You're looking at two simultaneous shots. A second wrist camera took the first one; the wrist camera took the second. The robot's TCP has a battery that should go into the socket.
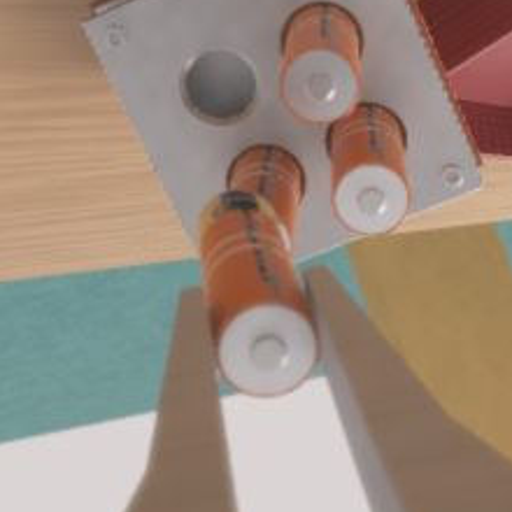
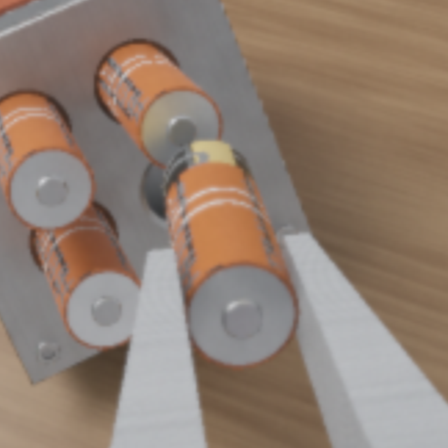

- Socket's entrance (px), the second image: (182, 188)
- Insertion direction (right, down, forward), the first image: [0.06, -0.28, 0.96]
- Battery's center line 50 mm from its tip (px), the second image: (241, 316)

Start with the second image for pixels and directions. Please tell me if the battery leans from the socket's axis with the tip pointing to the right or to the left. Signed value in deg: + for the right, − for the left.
9.4

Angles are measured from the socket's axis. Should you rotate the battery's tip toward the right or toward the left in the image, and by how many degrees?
Toward the left, 9.4°
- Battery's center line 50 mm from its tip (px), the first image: (268, 350)
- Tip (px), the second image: (207, 183)
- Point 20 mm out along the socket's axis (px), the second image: (208, 220)

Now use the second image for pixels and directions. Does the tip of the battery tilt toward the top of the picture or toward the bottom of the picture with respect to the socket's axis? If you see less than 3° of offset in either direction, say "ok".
ok

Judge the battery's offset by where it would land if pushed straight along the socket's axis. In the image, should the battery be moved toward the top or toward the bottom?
Bottom
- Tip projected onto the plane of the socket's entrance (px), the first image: (253, 152)
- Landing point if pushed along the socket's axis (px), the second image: (151, 117)
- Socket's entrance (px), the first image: (220, 86)
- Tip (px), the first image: (236, 228)

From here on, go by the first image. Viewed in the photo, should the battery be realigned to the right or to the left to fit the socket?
Left

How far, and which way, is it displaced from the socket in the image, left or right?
10.3 mm right
